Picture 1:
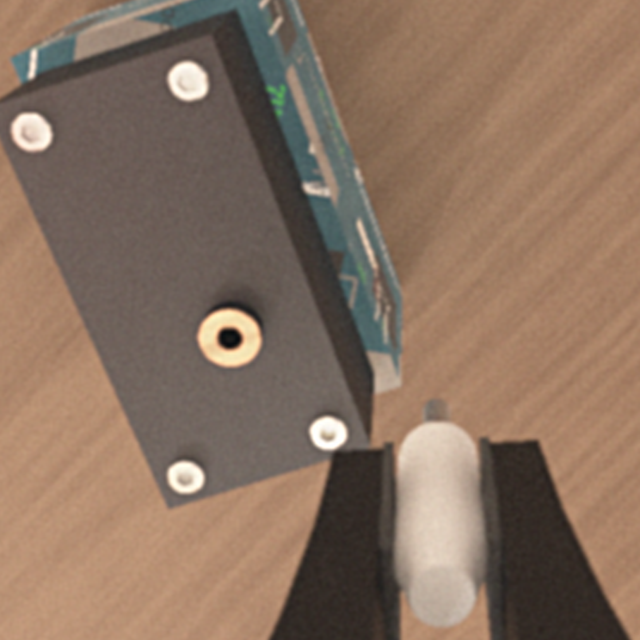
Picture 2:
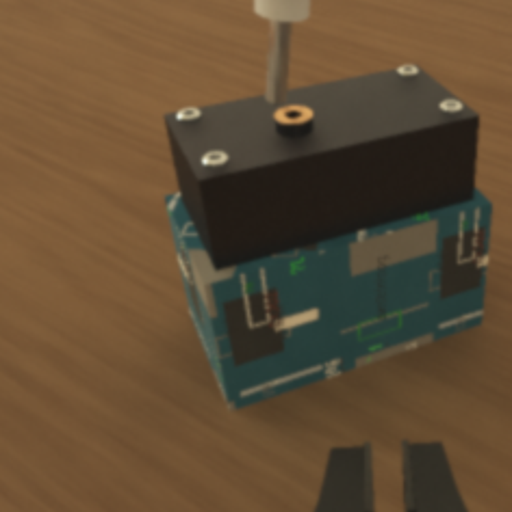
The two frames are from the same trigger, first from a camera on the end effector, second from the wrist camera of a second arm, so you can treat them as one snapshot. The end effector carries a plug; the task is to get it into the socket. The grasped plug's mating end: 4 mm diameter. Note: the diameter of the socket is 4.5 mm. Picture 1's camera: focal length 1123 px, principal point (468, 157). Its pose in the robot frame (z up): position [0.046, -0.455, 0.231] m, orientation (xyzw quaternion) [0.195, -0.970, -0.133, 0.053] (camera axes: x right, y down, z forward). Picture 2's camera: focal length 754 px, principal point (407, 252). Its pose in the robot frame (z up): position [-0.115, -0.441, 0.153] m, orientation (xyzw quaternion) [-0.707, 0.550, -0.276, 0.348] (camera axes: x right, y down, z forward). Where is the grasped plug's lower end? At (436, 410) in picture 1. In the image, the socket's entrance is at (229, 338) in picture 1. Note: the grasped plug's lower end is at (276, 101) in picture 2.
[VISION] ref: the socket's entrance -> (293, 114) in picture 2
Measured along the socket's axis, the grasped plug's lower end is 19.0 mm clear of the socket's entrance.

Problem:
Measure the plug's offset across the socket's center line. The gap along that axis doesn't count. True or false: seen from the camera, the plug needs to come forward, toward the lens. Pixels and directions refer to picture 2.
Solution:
False
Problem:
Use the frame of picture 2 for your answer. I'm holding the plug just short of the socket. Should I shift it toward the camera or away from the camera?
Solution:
I should shift it away from the camera.
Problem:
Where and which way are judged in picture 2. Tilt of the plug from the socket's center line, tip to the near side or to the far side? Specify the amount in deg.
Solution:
near side, 1°
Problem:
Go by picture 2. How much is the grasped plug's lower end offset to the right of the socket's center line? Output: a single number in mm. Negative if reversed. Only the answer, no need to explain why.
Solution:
-3.5
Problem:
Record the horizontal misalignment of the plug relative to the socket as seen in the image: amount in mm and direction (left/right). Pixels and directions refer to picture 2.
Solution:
3.5 mm left
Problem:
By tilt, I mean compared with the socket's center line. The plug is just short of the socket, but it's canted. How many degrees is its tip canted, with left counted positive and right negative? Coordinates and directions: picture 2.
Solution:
+9°
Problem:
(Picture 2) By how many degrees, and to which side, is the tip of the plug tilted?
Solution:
9° to the left
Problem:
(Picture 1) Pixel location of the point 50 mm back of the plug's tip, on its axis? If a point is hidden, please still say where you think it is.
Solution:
(441, 585)
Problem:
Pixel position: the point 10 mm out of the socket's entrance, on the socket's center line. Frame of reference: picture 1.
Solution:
(219, 367)
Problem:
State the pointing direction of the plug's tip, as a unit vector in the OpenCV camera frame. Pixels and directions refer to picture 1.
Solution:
[-0.04, -0.13, 0.99]
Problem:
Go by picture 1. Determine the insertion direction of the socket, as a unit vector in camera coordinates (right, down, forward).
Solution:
[-0.05, -0.28, 0.96]
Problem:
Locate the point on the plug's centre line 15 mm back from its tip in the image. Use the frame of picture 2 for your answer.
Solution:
(280, 28)
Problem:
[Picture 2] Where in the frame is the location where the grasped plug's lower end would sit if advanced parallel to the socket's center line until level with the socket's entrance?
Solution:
(284, 183)
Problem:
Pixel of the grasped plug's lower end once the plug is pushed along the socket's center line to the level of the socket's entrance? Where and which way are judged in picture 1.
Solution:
(433, 351)
